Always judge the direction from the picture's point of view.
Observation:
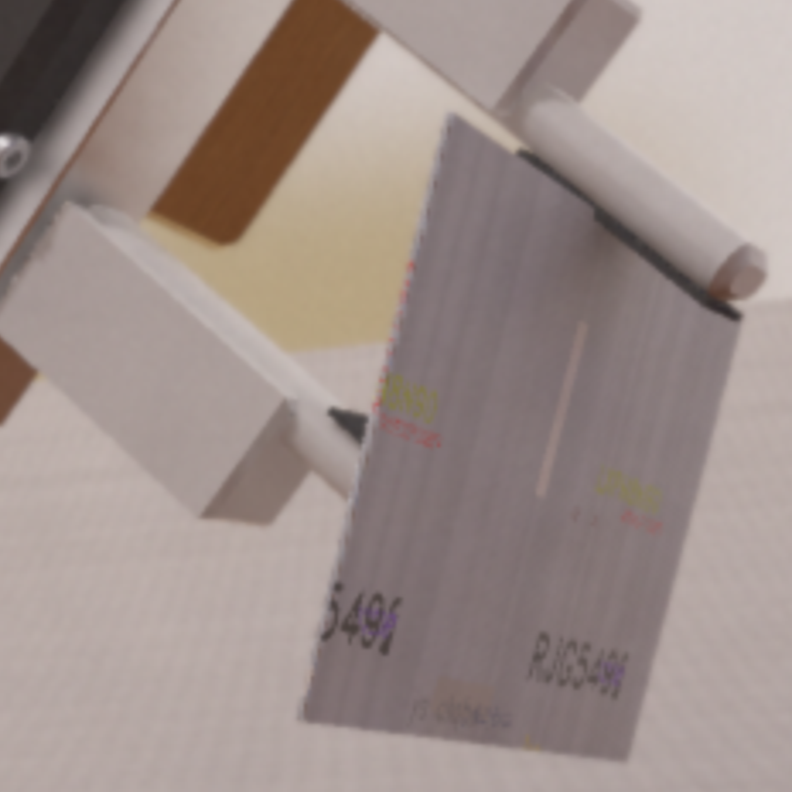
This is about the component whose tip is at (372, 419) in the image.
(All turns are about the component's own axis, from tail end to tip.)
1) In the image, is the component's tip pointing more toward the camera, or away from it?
Toward
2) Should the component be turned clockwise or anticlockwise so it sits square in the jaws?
Clockwise
